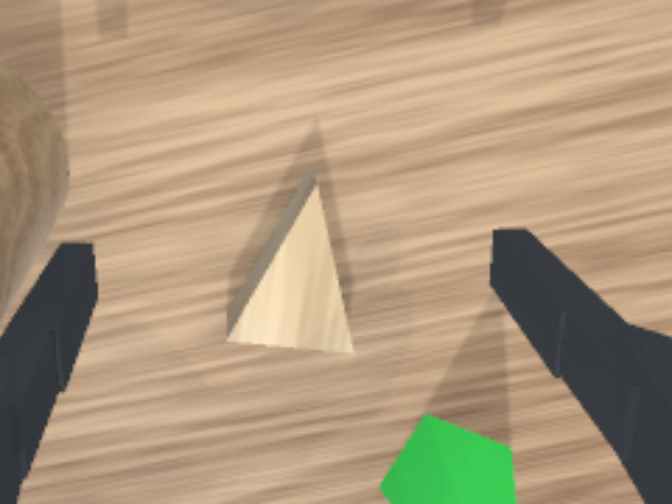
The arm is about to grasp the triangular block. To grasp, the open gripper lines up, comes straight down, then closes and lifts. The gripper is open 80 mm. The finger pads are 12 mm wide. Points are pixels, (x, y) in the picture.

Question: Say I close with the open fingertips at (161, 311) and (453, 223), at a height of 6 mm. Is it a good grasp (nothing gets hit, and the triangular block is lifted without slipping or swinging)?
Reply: Yes.
